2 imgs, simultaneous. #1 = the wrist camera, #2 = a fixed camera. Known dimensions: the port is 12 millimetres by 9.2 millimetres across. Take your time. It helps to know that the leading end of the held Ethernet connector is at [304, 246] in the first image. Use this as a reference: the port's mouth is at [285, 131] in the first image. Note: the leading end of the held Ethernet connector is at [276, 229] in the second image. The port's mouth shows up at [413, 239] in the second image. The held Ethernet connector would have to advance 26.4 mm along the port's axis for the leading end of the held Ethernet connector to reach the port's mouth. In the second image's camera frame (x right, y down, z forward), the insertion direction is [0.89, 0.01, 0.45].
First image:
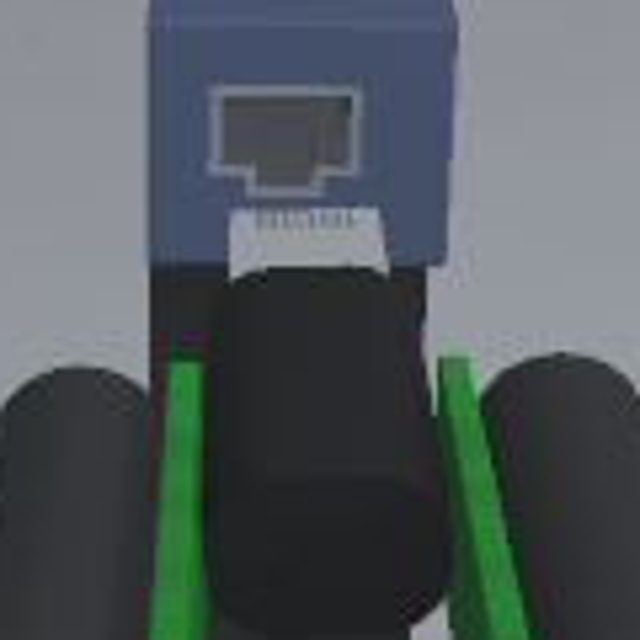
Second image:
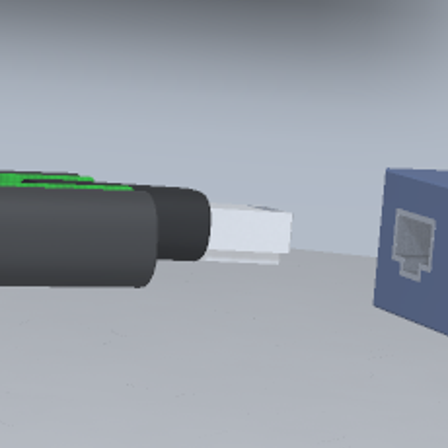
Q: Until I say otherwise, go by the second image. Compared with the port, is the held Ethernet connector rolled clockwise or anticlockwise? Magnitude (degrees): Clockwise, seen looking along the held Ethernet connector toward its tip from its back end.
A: Anticlockwise, 2°
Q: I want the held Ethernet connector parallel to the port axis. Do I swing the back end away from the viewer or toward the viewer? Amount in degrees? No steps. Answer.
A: 0°
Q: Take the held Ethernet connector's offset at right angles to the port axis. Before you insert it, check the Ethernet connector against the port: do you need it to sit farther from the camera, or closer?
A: Farther
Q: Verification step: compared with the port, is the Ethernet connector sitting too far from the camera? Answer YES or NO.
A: NO
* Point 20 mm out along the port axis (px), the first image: [289, 226]
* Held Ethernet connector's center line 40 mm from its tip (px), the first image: [326, 531]
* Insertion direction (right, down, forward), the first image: [-0.01, -0.30, 0.95]
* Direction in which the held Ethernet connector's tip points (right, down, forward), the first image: [-0.01, -0.27, 0.96]
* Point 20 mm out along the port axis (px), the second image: [308, 237]
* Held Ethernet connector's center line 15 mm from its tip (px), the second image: [193, 224]
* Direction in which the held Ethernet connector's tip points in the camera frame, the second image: [0.89, 0.04, 0.46]
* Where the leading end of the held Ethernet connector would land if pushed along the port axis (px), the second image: [417, 233]
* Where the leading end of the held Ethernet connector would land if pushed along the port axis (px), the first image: [296, 117]
